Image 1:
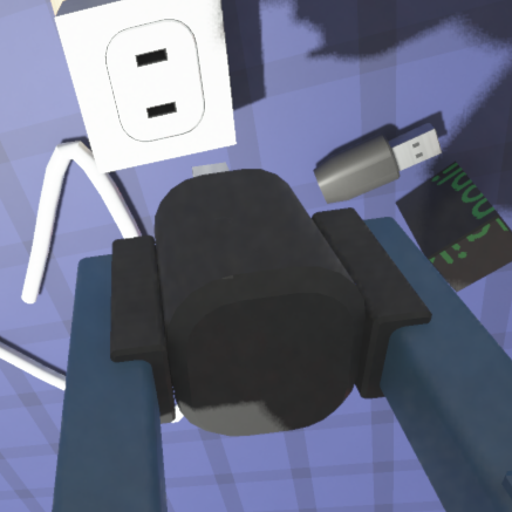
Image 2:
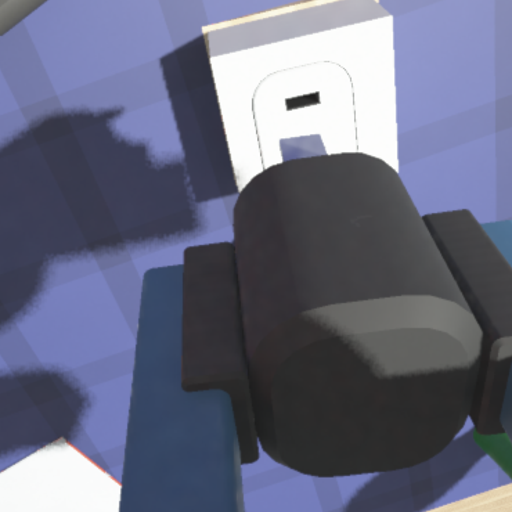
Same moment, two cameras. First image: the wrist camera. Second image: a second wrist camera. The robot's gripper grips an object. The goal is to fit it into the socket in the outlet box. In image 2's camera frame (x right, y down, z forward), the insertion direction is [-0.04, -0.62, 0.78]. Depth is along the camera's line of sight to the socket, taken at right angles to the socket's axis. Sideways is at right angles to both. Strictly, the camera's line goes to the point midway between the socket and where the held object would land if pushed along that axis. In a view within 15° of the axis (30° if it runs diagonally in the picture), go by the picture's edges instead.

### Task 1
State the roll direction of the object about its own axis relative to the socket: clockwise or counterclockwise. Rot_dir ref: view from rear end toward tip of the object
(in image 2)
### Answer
clockwise

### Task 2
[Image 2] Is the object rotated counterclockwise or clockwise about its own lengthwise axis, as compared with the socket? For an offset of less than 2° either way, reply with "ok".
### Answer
clockwise

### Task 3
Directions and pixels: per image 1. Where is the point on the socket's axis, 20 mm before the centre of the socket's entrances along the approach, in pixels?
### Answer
(162,111)

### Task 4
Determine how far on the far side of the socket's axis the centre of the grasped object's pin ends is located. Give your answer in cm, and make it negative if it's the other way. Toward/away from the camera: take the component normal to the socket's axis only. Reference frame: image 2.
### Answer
-1.15

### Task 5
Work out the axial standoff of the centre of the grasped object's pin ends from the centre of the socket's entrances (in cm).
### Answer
4.38 cm

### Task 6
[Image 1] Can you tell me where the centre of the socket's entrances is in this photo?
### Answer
(156,84)

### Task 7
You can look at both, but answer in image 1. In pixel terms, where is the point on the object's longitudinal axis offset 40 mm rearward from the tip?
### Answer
(253,325)

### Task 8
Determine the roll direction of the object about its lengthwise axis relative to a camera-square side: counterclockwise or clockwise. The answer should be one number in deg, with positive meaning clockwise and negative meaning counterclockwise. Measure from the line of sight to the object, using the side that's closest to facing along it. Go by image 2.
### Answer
11

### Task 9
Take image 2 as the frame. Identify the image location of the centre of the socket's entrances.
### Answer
(306,129)

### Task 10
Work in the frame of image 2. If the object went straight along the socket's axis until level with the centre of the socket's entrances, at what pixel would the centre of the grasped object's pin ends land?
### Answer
(272,88)

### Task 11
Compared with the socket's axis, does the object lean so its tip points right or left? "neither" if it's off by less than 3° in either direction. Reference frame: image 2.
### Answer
neither

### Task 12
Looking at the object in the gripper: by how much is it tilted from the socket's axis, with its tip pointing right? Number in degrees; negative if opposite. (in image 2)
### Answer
1

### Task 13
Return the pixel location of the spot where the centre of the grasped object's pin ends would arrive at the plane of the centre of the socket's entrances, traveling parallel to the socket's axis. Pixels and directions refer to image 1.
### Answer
(187,120)

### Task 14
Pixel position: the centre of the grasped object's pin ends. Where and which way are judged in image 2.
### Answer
(301,176)

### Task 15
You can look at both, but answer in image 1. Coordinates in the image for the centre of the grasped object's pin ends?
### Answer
(210,199)

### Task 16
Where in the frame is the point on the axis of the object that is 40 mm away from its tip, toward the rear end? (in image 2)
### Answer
(350,349)

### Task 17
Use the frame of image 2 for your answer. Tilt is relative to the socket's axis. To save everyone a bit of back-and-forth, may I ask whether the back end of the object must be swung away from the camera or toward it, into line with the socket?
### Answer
Toward

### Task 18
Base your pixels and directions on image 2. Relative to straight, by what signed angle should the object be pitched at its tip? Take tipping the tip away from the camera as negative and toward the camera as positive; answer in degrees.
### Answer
-3°
